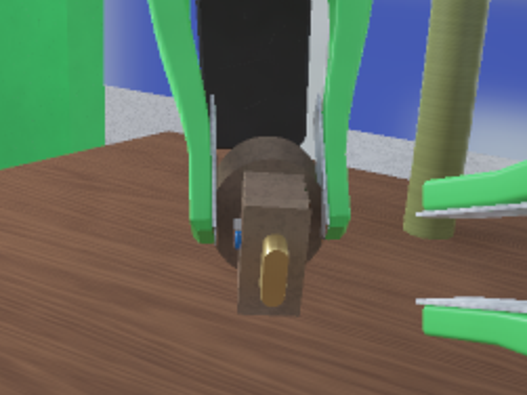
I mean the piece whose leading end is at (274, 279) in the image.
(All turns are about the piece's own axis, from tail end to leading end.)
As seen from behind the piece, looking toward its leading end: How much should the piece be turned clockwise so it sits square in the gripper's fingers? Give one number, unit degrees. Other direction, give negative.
5
